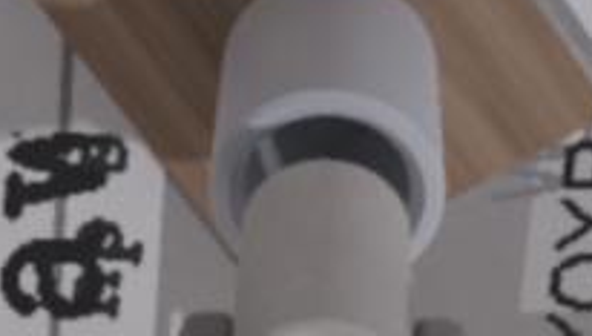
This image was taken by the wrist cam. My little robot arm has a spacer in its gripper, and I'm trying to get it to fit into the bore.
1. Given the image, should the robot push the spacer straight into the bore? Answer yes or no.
Yes. It's lined up and straight, so slide it straight in.

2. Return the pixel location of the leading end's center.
(325, 232)

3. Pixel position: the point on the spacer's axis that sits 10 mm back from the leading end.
(323, 329)

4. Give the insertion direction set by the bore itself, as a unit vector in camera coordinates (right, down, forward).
[0.02, -0.34, 0.94]

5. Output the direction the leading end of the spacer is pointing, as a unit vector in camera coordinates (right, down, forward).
[0.02, -0.33, 0.94]

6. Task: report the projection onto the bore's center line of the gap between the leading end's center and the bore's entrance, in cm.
0.39 cm

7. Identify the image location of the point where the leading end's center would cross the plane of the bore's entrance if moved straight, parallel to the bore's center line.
(326, 197)

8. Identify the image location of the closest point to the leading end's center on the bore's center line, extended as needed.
(325, 230)
